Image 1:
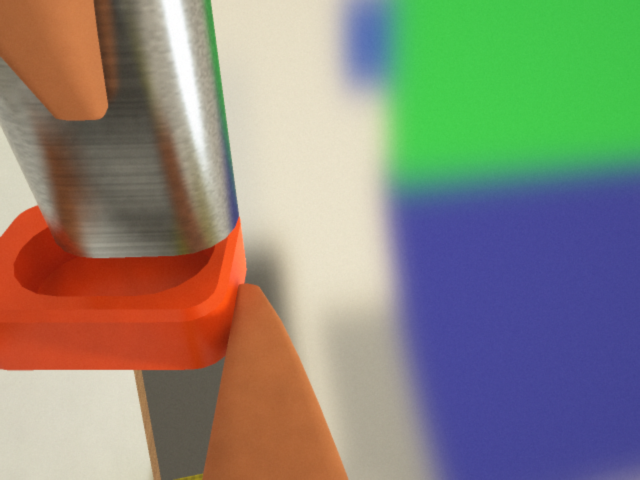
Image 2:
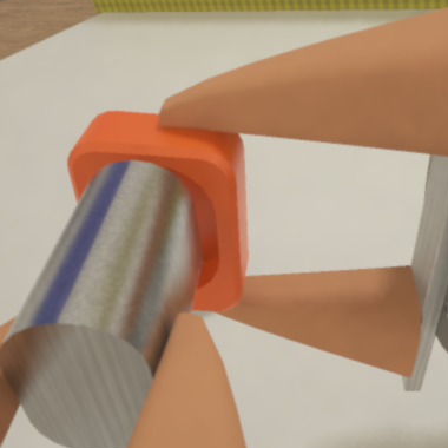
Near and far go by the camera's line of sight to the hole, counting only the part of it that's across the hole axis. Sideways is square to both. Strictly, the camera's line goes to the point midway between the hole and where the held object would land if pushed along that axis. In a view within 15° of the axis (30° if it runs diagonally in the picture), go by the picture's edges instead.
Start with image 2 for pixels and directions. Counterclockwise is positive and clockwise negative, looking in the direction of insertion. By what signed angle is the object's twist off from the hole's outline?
+3°

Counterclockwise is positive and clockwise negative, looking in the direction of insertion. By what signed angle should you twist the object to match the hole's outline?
-3°

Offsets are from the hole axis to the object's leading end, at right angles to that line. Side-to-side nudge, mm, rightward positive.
3.2 mm

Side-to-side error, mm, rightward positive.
-3.2 mm

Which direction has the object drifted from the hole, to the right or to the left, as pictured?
It has drifted to the left.

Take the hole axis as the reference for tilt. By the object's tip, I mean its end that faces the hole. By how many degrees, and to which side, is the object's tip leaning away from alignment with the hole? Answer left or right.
2 degrees, left

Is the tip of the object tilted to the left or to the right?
The tip is tilted to the left.

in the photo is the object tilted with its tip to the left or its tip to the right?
left

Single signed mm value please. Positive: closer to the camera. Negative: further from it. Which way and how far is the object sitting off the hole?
7.6
